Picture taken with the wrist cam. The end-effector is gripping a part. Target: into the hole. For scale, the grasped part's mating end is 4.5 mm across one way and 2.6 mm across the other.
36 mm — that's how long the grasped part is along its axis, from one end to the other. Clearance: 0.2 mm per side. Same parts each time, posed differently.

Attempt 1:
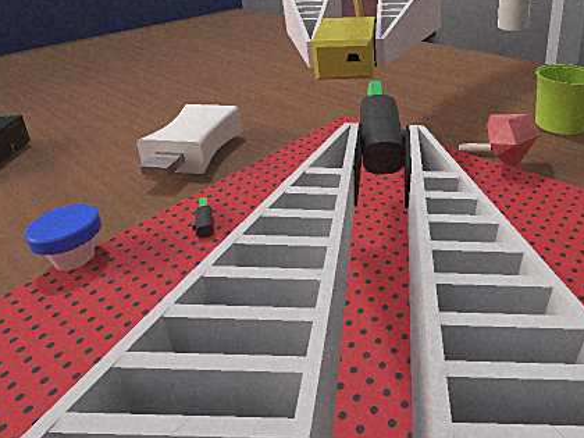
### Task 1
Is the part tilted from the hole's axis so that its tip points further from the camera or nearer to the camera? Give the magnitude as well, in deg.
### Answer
2° nearer

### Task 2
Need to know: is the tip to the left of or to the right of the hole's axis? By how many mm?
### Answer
8.4 mm right

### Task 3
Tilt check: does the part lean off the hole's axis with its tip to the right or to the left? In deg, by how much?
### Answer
6° left

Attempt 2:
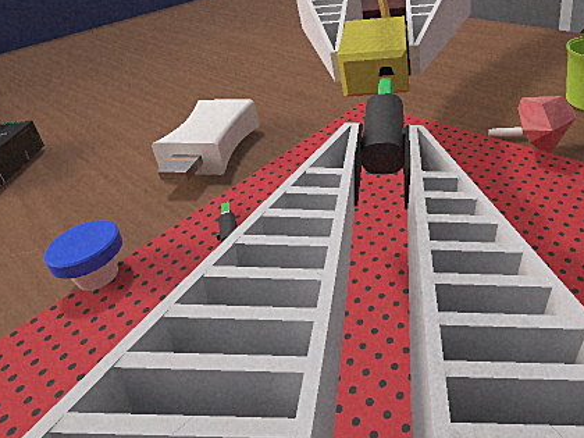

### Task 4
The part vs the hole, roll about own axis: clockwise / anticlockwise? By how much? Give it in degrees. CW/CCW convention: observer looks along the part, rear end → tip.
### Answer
0°

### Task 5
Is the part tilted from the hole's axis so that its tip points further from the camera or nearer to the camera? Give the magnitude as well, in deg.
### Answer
0°

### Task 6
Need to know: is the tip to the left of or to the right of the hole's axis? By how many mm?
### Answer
0.0 mm

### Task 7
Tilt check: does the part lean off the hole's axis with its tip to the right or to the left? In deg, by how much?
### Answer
0°

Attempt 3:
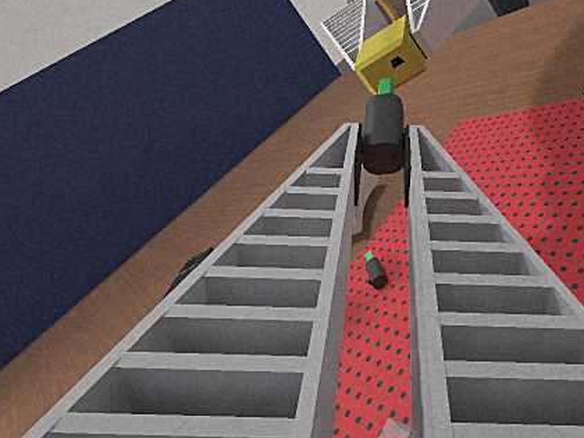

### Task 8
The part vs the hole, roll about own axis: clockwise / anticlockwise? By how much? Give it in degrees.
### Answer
26° clockwise

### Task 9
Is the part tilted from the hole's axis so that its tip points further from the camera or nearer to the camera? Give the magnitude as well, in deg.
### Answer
5° nearer

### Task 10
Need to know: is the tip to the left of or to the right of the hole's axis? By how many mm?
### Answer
2.4 mm left

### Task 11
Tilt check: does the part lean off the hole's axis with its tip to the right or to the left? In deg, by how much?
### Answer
4° left

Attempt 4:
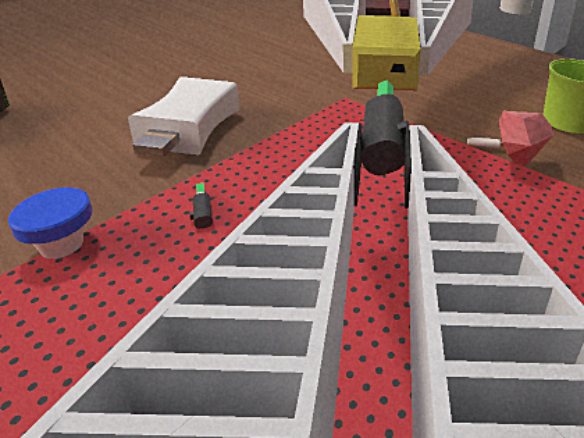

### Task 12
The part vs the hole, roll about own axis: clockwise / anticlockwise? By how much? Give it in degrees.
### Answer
26° anticlockwise

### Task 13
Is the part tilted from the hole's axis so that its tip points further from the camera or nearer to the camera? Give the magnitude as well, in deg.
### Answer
1° further

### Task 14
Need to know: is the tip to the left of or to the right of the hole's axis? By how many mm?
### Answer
4.1 mm left

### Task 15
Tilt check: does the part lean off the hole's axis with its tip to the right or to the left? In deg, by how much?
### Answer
1° left
